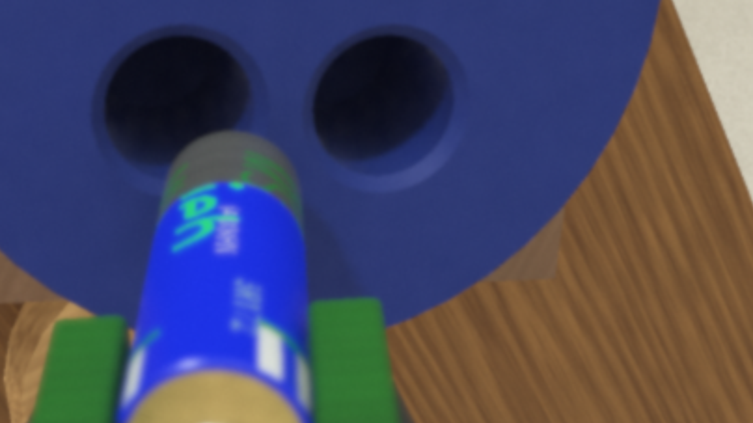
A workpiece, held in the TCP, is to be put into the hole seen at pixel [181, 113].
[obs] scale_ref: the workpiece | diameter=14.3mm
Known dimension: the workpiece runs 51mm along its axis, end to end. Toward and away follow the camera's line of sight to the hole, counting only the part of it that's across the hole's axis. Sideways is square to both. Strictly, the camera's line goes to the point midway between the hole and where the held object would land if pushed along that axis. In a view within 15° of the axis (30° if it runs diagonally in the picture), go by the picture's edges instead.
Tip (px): (232, 195)
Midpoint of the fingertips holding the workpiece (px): (220, 342)
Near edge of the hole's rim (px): (150, 45)
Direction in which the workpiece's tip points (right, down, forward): [-0.02, -0.42, 0.91]
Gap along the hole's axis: 3.6 mm
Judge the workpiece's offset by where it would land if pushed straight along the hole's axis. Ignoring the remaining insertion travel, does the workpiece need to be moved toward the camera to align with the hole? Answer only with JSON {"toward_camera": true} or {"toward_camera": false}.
{"toward_camera": true}
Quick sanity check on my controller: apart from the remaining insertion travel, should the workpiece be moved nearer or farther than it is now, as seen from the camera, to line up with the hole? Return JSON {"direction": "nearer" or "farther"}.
{"direction": "nearer"}
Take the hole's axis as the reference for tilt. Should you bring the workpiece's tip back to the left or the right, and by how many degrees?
The left, 10°
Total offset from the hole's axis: 9.3 mm
